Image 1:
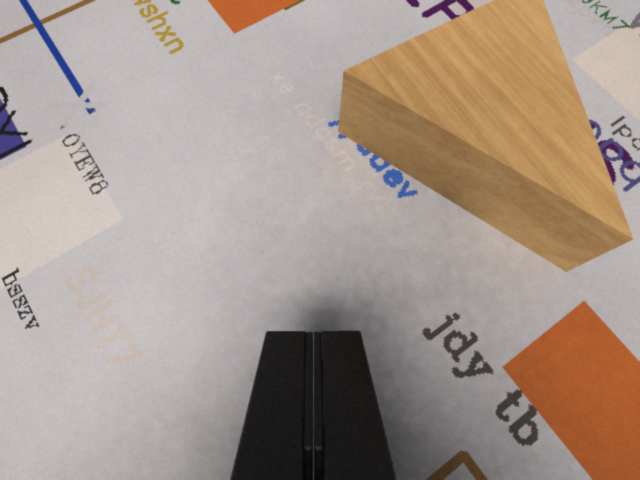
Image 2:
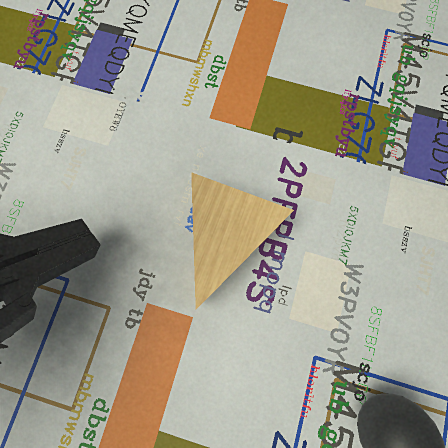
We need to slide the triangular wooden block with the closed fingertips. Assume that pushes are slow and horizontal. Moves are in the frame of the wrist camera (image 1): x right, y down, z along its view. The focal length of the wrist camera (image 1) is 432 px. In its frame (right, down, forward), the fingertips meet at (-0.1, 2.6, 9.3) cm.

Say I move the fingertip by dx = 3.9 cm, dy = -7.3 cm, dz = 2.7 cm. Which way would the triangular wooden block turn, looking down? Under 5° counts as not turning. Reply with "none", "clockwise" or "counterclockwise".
clockwise

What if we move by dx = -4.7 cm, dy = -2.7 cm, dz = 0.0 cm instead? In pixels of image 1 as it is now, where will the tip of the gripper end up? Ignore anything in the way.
(96, 236)

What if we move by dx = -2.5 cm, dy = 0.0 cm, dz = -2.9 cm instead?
(139, 413)

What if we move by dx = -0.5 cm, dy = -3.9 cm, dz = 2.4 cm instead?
(295, 189)

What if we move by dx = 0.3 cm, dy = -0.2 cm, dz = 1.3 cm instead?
(328, 336)
